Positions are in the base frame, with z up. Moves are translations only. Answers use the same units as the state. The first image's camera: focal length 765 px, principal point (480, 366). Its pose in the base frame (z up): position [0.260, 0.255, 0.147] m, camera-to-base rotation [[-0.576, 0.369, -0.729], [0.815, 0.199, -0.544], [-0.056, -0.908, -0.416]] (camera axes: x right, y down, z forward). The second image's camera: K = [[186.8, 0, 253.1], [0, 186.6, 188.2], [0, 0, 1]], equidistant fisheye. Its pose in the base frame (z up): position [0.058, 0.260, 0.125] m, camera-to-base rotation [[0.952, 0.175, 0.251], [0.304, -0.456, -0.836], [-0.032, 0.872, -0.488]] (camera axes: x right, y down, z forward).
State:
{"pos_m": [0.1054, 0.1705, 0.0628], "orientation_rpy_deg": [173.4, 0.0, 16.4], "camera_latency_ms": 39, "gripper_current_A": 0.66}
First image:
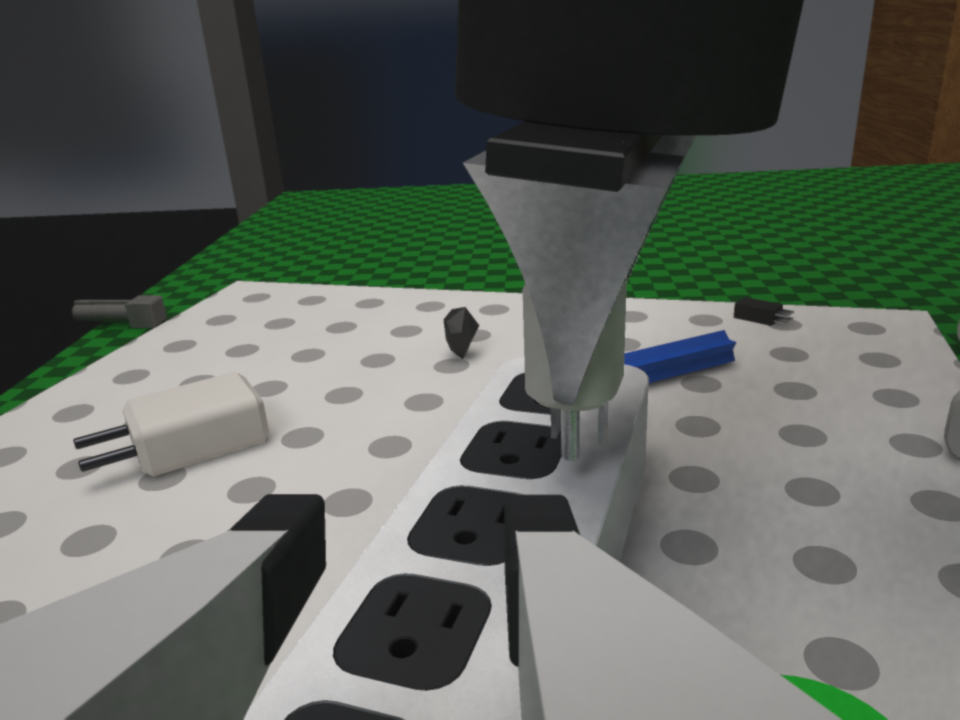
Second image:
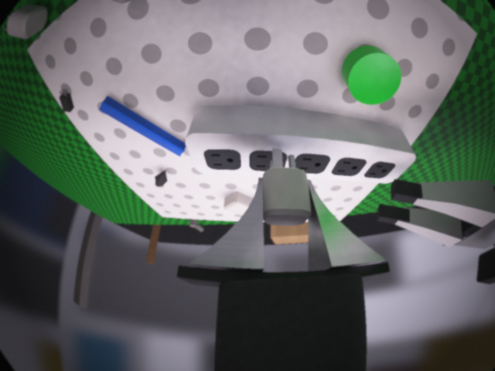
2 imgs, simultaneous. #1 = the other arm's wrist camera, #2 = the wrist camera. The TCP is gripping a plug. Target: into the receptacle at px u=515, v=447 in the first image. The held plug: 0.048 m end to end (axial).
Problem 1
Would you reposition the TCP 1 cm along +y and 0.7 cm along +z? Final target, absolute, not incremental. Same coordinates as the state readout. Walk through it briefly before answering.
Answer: Now at [0.1054, 0.1705, 0.0628]
Move by [0.0000, 0.0100, 0.0070]
x: 0.1054 + 0.0000 = 0.1054
y: 0.1705 + 0.0100 = 0.1805
z: 0.0628 + 0.0070 = 0.0698
=> [0.1054, 0.1805, 0.0698]
